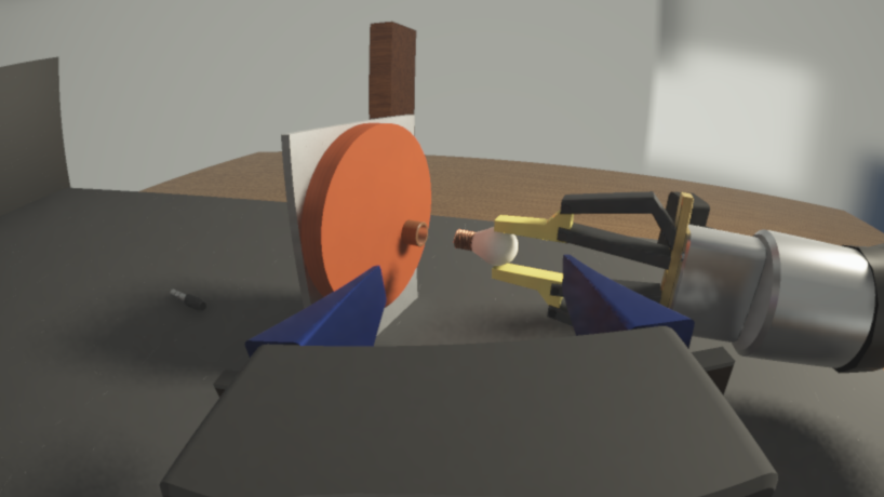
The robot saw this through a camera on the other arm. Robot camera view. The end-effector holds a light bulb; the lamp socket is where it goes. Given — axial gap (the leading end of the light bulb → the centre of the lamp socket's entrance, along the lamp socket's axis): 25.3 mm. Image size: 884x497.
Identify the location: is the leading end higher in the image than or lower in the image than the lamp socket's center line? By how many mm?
Higher, 1 mm
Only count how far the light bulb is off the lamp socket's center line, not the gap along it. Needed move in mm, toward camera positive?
-3 mm
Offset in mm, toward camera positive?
3 mm
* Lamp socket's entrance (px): [422, 234]
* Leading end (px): [457, 238]
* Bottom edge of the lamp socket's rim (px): [420, 244]
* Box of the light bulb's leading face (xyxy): [453, 229, 461, 248]
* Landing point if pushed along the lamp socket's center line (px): [420, 232]
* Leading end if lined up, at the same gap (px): [458, 241]
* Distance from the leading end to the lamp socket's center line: 3 mm
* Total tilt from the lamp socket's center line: 0 degrees
